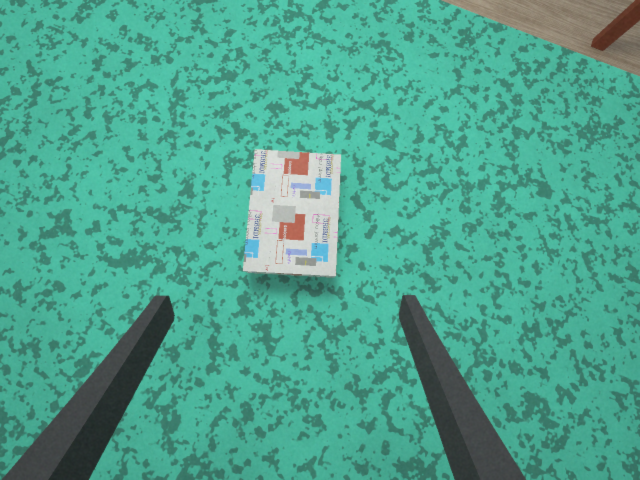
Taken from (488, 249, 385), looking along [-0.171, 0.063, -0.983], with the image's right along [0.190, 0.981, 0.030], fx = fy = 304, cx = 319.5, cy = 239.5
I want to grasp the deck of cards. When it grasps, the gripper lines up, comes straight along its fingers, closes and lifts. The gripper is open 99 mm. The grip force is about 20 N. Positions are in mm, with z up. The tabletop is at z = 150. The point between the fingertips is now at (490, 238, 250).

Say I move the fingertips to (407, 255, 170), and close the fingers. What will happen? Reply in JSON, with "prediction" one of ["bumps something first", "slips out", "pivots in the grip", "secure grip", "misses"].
{"prediction": "secure grip"}

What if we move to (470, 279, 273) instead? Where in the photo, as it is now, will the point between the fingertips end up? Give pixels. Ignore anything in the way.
(380, 233)

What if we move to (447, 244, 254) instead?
(282, 205)
